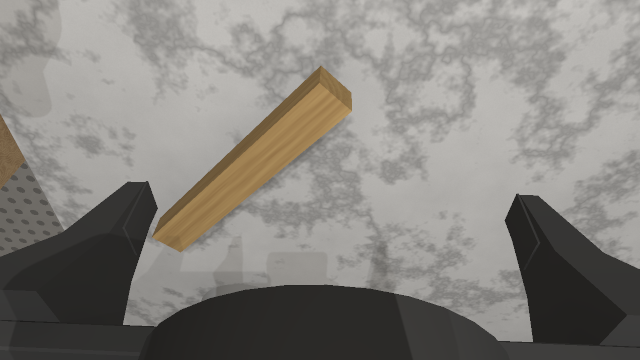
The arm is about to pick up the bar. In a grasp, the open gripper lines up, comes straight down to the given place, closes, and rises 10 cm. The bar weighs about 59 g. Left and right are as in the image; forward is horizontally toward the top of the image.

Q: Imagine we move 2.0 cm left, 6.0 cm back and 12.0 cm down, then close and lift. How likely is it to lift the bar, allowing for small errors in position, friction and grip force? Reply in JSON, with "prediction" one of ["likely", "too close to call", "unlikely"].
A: {"prediction": "too close to call"}

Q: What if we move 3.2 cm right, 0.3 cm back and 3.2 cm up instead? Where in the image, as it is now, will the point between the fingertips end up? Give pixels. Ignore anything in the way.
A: (464, 311)

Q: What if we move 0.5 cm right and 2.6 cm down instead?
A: (346, 145)

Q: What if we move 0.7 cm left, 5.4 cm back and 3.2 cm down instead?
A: (312, 236)

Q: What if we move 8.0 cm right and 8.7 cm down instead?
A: (519, 64)
